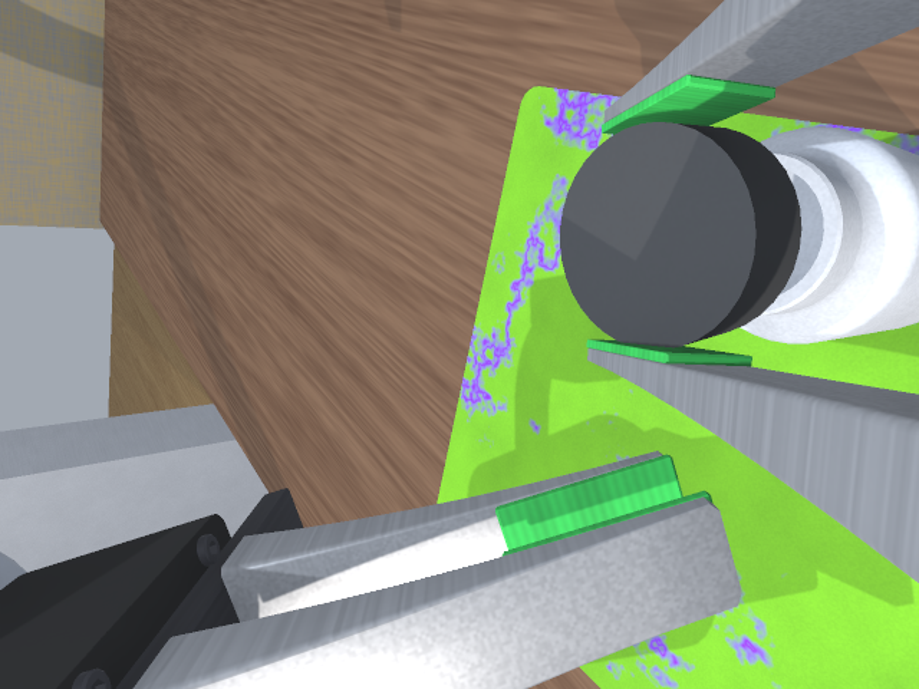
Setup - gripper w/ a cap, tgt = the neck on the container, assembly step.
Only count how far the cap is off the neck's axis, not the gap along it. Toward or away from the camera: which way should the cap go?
Toward the camera

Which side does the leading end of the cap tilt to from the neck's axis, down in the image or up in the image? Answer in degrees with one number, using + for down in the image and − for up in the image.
-5

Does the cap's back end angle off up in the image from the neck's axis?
No
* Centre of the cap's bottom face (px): (694, 234)
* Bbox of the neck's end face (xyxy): [680, 153, 837, 312]
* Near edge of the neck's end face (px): (836, 240)
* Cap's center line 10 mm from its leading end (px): (662, 238)
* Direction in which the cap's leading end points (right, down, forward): [0.77, -0.17, 0.62]
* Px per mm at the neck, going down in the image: 5.4
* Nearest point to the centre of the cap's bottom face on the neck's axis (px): (700, 230)
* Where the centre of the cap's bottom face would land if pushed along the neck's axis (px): (745, 238)
